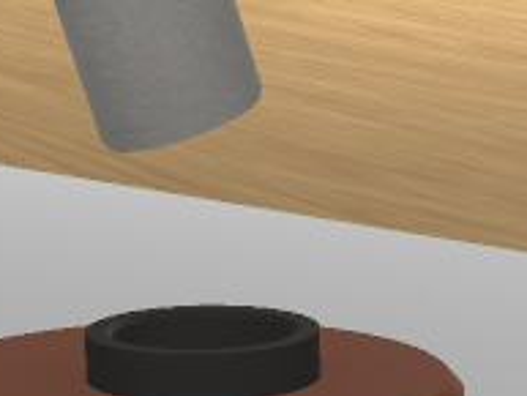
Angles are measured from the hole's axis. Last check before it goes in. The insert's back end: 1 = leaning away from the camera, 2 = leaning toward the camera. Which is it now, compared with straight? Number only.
2
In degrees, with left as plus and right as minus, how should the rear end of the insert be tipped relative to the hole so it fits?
-17°
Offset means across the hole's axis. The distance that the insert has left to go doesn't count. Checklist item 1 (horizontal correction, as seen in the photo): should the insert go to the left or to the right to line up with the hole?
Right
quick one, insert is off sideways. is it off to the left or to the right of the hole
to the left
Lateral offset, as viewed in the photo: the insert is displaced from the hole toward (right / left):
Left
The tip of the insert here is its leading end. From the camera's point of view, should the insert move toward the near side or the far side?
Toward the near side.
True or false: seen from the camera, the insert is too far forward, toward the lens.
False
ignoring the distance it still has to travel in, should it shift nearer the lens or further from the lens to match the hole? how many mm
nearer the lens, 7.2 mm
